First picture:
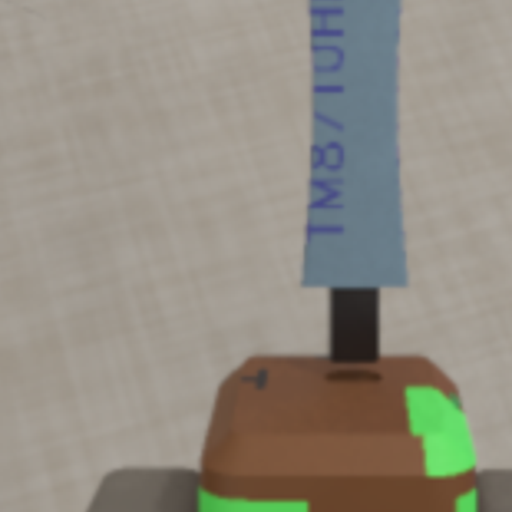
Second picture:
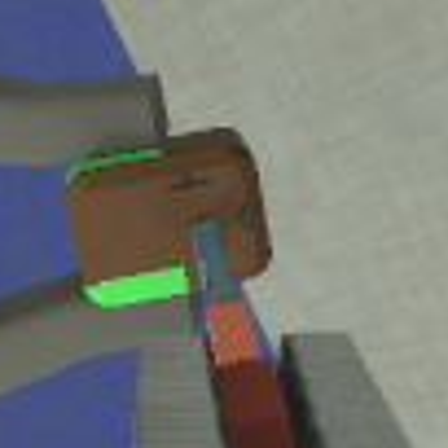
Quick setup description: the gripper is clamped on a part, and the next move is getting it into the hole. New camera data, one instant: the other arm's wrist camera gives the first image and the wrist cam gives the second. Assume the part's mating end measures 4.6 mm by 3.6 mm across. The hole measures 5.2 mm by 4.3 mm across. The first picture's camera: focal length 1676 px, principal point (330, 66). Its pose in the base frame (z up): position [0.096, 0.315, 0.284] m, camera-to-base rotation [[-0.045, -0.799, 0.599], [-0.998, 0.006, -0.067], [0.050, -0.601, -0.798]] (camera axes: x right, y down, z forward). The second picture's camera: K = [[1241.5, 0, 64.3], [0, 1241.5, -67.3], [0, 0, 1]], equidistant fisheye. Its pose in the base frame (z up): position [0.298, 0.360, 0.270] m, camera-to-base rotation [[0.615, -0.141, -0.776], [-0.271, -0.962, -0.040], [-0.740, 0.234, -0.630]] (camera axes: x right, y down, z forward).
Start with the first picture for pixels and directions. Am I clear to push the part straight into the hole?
Yes. It's lined up and straight, so slide it straight in.
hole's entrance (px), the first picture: (353, 377)
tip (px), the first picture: (354, 359)
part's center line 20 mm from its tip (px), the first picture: (354, 135)
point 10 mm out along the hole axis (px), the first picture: (353, 265)
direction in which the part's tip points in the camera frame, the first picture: [0.00, 1.00, 0.08]
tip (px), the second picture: (205, 237)
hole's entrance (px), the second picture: (202, 234)
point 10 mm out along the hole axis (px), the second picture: (207, 253)
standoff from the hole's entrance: 1.5 mm
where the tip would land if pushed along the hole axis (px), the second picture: (204, 234)
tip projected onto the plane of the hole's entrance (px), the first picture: (354, 376)
